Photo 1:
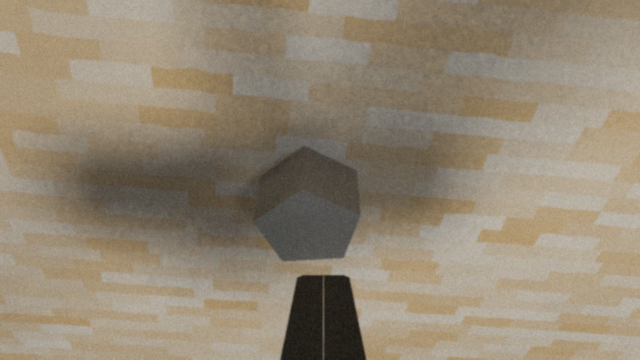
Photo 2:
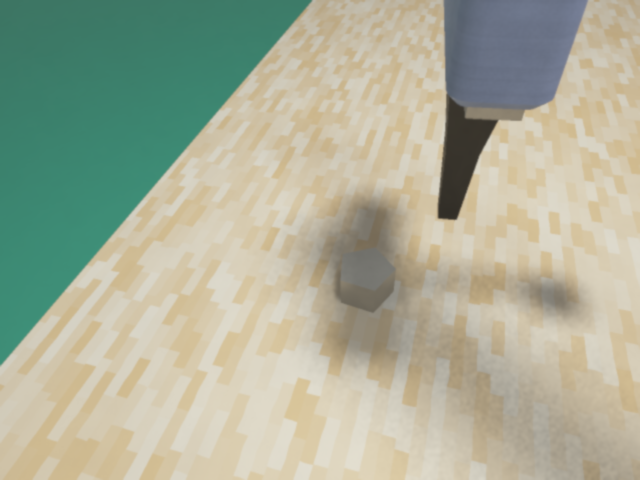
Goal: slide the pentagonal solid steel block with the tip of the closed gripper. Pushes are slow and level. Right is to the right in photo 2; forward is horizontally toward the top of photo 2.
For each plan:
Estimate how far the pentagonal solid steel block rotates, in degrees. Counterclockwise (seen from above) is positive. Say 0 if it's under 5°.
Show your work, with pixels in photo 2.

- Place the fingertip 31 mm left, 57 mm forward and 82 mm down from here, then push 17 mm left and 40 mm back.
Center of mass: [365, 279]
Path: [383, 240] to [366, 277]
The line of the push goes through the center of mass.
That leaves almost no lever to turn it.
Answer: 0
